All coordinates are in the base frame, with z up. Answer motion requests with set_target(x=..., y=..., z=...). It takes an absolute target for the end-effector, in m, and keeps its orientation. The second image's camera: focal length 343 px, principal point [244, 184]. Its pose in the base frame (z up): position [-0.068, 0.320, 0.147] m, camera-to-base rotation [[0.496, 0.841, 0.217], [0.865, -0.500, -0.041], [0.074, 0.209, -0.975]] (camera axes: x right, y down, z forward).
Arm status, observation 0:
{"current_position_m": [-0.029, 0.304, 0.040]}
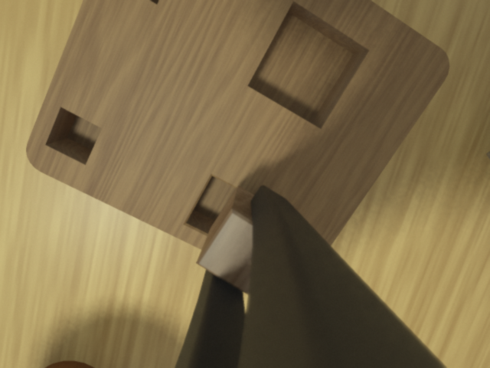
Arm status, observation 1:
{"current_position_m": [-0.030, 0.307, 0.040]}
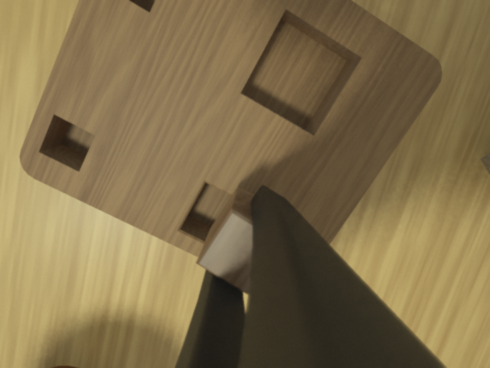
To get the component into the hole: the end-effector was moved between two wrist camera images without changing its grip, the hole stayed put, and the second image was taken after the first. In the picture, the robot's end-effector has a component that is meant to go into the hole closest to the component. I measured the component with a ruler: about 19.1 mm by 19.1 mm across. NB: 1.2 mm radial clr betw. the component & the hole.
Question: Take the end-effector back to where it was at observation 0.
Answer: set_target(x=-0.029, y=0.304, z=0.040)
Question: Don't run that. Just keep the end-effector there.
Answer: set_target(x=-0.030, y=0.307, z=0.040)
